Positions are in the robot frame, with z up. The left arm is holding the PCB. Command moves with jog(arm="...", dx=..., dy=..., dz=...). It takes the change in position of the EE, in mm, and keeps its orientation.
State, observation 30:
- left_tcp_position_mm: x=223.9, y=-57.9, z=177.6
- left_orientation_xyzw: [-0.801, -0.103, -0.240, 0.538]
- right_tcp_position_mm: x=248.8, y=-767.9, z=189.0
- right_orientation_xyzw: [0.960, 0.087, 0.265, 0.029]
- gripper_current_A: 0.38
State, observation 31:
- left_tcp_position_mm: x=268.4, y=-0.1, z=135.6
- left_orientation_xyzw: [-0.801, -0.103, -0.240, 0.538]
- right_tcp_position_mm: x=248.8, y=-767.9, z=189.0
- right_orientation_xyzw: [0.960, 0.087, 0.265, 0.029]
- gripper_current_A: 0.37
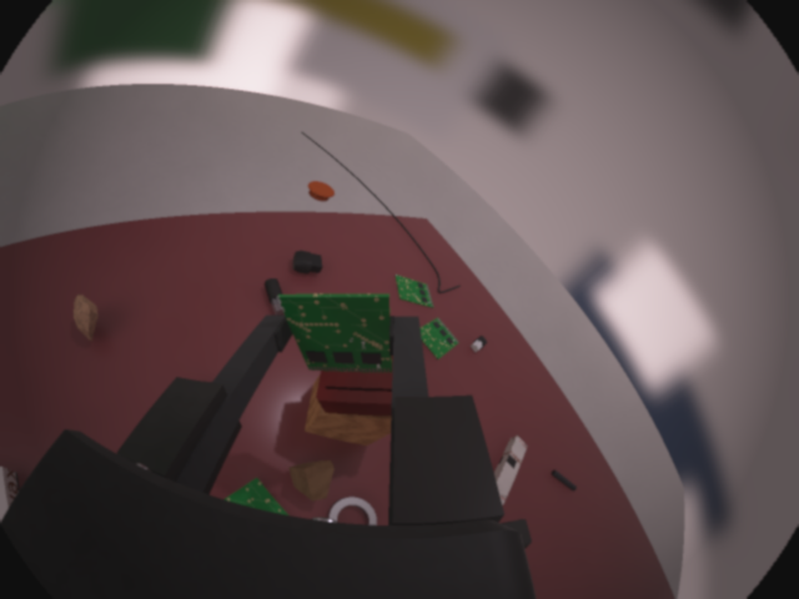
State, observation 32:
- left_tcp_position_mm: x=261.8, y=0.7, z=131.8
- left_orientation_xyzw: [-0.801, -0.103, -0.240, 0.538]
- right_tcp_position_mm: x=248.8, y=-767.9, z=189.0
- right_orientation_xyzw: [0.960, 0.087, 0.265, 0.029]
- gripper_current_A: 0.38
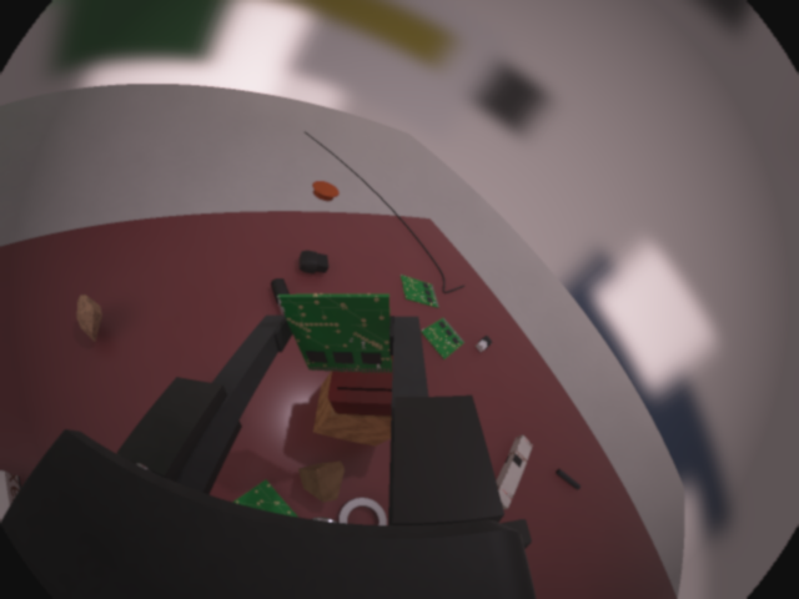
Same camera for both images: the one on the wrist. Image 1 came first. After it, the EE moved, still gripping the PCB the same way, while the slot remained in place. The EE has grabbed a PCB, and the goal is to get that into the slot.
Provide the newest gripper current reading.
0.38 A
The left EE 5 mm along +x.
jog(arm="left", dx=5.0, dy=0.0, dz=0.0)
